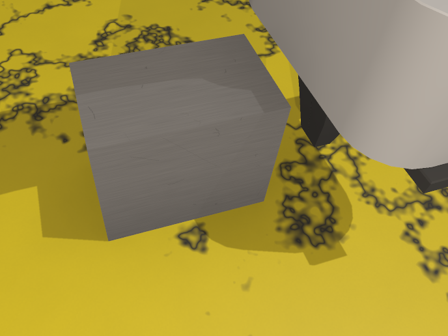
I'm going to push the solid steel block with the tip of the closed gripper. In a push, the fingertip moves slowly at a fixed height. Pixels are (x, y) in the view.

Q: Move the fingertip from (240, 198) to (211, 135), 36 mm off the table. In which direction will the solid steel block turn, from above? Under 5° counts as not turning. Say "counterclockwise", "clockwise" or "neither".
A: counterclockwise
